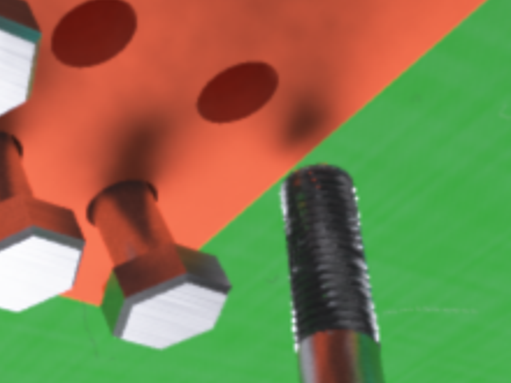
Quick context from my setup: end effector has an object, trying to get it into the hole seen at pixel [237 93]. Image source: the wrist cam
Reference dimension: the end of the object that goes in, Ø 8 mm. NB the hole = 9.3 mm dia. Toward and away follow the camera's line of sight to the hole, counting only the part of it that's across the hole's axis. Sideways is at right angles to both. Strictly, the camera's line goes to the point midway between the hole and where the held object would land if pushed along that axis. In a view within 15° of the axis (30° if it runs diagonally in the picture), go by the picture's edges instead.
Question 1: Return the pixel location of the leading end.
(316, 185)
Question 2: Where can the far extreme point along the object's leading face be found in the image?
(327, 205)
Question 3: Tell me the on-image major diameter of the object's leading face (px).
72 px
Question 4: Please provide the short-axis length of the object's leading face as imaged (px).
44 px
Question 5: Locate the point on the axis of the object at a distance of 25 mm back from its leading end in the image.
(337, 353)
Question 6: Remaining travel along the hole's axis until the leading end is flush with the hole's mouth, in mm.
5.3 mm
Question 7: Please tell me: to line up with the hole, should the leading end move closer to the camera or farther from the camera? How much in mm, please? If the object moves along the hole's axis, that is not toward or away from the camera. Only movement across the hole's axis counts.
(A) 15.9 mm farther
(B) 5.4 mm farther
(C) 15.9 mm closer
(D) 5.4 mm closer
C
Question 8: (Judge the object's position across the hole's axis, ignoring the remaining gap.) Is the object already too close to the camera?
No
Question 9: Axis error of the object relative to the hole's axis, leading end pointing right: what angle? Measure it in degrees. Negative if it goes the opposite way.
+16
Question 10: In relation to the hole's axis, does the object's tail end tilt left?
Yes
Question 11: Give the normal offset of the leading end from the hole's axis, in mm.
16.0 mm
